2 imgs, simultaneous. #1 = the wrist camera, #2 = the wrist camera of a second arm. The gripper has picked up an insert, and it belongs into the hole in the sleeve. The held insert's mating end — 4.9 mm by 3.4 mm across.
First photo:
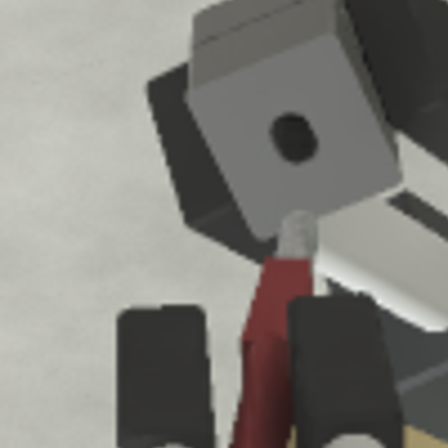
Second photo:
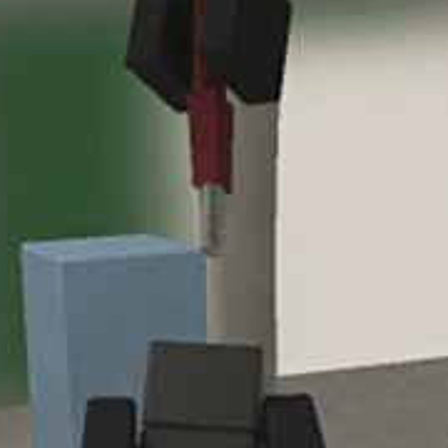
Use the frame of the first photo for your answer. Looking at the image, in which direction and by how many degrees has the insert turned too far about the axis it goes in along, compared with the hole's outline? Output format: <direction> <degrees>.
clockwise 21
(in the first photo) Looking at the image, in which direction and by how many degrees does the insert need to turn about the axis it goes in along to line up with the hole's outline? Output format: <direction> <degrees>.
counterclockwise 21
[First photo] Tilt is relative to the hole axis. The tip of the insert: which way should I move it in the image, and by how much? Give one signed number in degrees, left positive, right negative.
6°
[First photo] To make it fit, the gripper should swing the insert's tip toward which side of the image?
Left
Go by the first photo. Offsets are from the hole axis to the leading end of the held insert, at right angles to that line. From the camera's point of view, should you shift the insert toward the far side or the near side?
The near side
